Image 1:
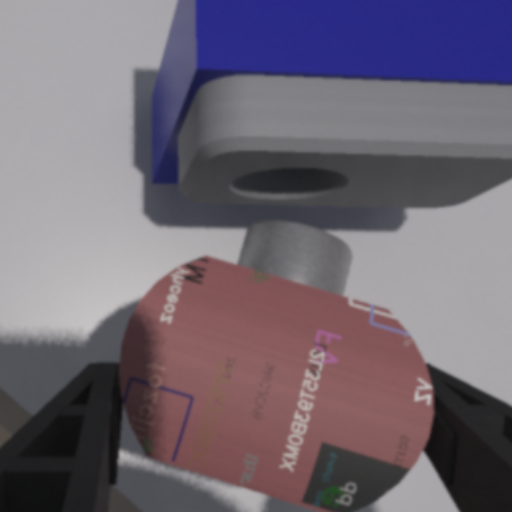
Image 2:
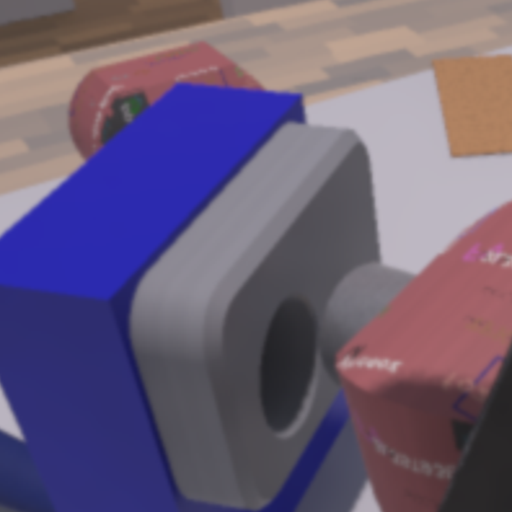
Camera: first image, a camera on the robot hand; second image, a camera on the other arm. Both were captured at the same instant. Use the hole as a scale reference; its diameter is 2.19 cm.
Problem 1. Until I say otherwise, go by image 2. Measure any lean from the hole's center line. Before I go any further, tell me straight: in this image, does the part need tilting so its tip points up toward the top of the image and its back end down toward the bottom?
No
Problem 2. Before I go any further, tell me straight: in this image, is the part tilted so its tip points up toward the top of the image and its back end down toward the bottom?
Yes
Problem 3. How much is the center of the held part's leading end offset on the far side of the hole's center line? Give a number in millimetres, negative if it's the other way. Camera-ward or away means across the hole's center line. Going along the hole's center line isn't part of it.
-7.4
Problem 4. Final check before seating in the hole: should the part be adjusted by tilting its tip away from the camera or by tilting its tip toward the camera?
It should be adjusted by tilting its tip 15.2° toward the camera.
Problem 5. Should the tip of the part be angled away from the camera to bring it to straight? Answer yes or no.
no
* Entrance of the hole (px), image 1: (288, 184)
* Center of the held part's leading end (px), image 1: (299, 240)
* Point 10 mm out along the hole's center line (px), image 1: (290, 234)
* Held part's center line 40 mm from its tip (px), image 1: (241, 462)
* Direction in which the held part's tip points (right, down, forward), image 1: [0.29, -0.92, 0.26]
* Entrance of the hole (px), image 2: (291, 366)
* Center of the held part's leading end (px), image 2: (359, 326)
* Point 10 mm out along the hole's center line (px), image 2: (350, 375)
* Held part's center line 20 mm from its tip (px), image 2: (471, 363)
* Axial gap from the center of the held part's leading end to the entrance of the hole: 13.3 mm
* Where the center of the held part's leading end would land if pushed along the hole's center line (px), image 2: (277, 314)
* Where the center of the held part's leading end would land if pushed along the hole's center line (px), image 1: (296, 169)
